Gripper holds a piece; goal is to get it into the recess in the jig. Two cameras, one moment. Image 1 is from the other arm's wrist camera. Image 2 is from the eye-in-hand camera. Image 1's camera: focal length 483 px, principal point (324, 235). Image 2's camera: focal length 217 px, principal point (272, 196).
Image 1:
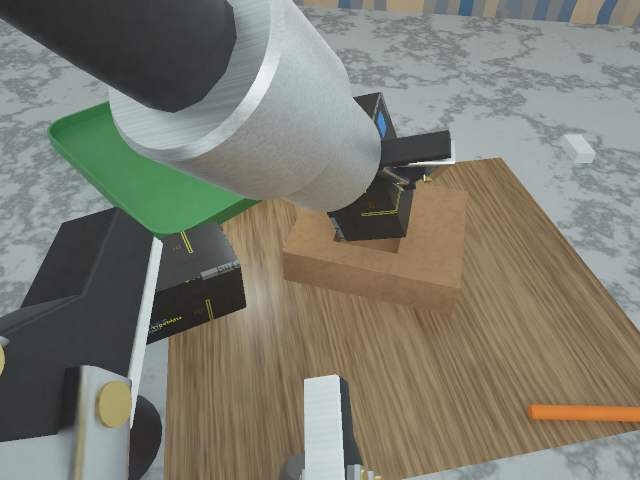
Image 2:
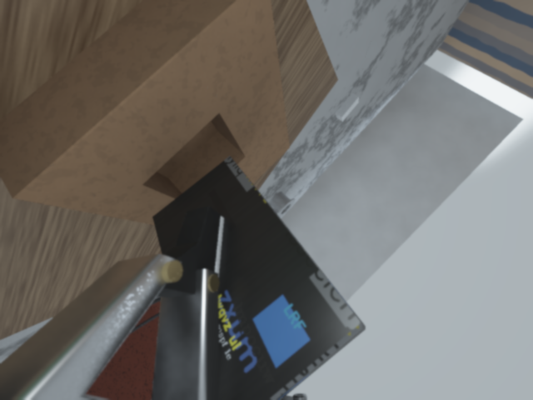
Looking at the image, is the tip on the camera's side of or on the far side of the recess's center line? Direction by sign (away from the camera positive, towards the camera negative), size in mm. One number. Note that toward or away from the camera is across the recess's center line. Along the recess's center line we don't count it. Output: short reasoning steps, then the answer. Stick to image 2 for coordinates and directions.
Image 2: tip at (218, 206), recess at (204, 167)
Image 1: tip at (378, 215), recess at (370, 225)
Let g be the gap along the axis, d the offset away from image 2's camera, and s the offset to the right in image 2
s ≈ -8.7 mm
In image 2 it looks 18.9 mm out along the axis: 0.84 g + 0.55 d + 0.02 s = 18.9
In image 1 it looks 4.4 mm across the axis (right is positive): 0.98 d + 0.2 s = 4.4
Solving: g = 18.6 mm, d = 6.3 mm
Answer: 6.3

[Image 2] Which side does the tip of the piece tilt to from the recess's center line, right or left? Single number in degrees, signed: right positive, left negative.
9

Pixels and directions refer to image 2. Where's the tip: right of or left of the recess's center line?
Left

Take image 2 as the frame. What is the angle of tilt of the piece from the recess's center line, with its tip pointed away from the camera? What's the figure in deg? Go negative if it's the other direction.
21
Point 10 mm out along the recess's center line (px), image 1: (372, 215)
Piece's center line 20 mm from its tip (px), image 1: (369, 194)
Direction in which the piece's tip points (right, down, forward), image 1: [0.36, 0.65, 0.67]
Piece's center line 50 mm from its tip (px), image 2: (265, 292)
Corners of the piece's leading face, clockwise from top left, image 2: (155, 215), (228, 157), (265, 200), (210, 244)
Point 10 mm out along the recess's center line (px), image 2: (216, 180)
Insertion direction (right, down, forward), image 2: [-0.70, -0.66, 0.27]
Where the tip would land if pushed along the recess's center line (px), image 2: (196, 183)
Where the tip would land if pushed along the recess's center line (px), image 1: (376, 236)
